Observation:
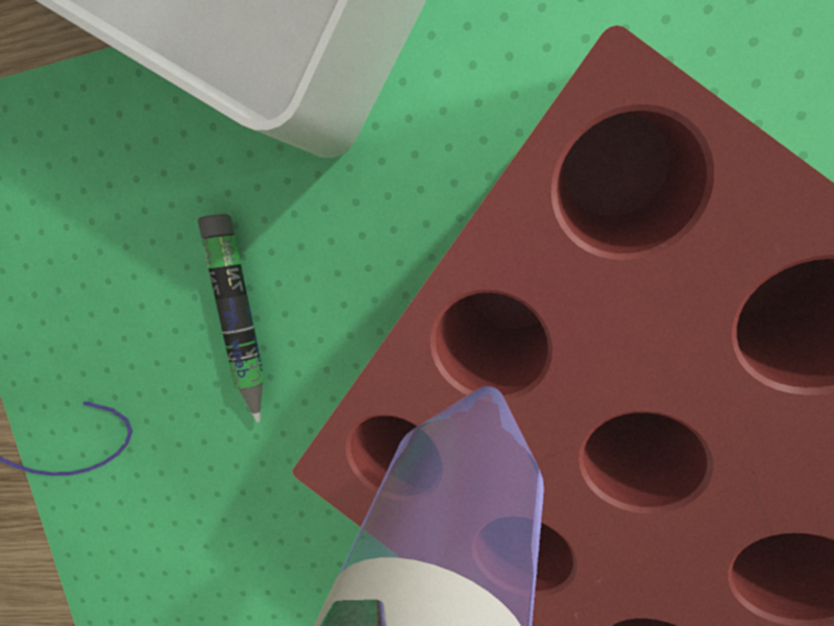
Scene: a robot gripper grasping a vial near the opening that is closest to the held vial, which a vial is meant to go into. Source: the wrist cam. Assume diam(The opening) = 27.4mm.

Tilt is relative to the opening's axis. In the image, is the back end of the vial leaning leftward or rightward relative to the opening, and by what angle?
Rightward, 2°
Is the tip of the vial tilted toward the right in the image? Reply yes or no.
no
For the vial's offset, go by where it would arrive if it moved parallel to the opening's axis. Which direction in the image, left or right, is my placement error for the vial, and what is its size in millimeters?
Right, 4 mm
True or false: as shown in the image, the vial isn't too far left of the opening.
True
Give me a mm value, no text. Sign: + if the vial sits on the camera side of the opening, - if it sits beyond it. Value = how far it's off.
-5
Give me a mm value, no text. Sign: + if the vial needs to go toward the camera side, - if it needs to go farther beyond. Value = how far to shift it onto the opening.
5
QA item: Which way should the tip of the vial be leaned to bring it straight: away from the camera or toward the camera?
The tip should be leaned 5° away from the camera.
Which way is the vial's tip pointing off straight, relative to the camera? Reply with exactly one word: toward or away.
toward
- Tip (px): (488, 398)
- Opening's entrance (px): (489, 348)
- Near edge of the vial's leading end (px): (492, 387)
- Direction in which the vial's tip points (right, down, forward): [0.28, -0.46, 0.84]
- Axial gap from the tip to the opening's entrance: 13 mm
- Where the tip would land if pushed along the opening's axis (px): (497, 371)
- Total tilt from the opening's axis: 6°
